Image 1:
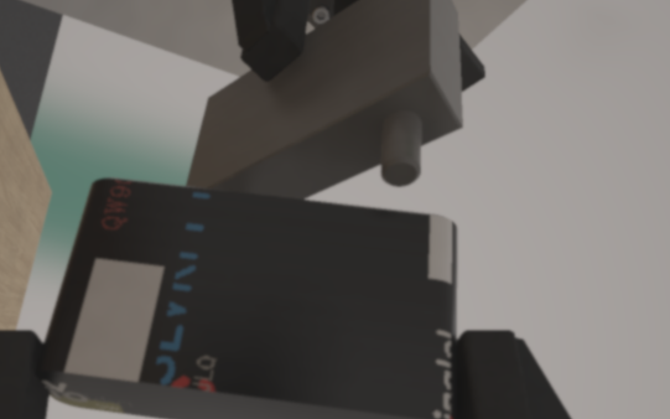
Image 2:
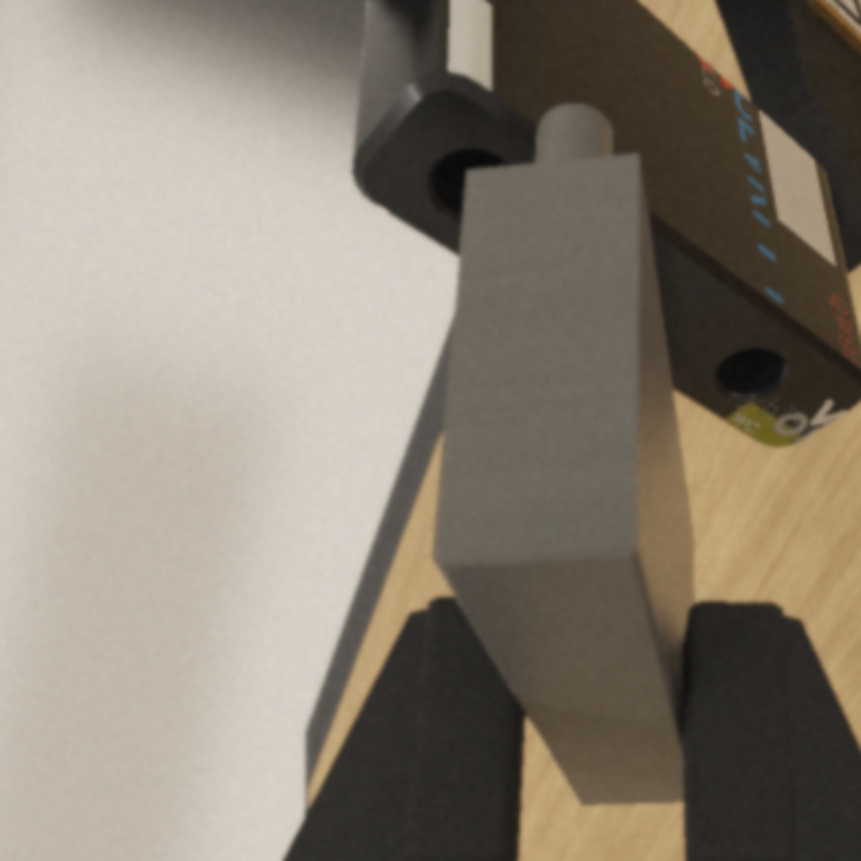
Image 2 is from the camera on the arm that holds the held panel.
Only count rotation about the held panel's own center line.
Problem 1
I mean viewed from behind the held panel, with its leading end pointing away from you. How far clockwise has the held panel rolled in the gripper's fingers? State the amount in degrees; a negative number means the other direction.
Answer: -9
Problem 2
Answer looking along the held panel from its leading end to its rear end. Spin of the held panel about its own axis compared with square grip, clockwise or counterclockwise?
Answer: clockwise
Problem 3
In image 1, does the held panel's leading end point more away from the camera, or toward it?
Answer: toward
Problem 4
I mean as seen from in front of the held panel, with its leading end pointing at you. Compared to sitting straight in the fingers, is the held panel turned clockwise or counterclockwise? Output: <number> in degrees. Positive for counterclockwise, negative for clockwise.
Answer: -9
